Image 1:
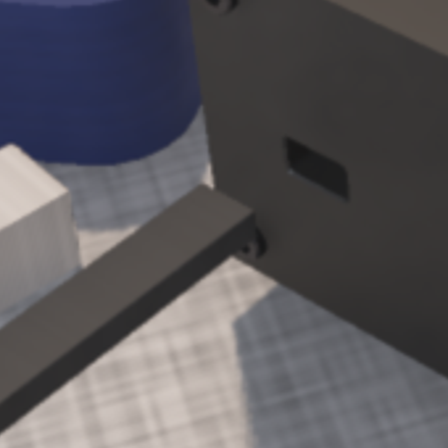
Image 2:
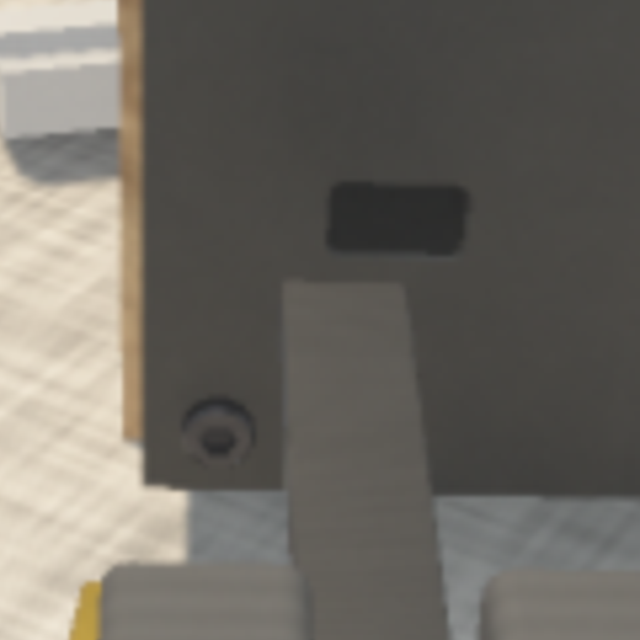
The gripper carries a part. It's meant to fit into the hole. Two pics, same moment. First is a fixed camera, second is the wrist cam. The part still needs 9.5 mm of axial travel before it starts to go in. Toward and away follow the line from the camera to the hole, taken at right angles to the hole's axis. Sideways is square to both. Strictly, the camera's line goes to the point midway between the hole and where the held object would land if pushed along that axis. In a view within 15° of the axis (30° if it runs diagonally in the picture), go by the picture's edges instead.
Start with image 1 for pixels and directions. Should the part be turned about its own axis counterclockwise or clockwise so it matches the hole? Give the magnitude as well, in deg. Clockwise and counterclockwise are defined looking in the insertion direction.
0°
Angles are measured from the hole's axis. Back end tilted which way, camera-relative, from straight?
Toward the camera.
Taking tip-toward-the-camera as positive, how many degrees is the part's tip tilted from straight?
-2 degrees
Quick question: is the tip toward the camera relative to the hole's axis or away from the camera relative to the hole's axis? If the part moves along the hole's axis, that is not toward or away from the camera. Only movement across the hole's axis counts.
Away
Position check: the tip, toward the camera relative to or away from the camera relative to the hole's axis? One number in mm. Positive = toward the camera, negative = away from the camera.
-3.3
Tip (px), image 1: (230,208)
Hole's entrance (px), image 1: (315,169)
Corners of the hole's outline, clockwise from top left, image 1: (283,136), (345,168), (348,203), (286,170)
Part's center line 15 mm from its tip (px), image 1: (130,283)
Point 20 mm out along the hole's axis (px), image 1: (188,272)
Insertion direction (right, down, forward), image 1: [0.58, -0.48, 0.66]
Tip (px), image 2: (342,307)
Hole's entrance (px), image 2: (397,222)
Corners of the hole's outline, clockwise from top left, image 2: (332,185), (468,189), (461,257), (328,254)
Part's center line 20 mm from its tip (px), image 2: (356,476)
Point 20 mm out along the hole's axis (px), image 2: (416,386)
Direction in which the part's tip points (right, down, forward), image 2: [-0.04, -0.63, 0.77]
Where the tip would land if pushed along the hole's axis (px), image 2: (337,233)
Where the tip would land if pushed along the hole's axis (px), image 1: (289,162)
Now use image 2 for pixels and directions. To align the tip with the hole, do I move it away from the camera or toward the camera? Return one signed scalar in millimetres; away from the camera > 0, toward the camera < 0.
-0.4
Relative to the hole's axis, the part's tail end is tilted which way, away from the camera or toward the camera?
Toward
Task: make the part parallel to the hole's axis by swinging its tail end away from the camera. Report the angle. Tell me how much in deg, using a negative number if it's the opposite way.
2
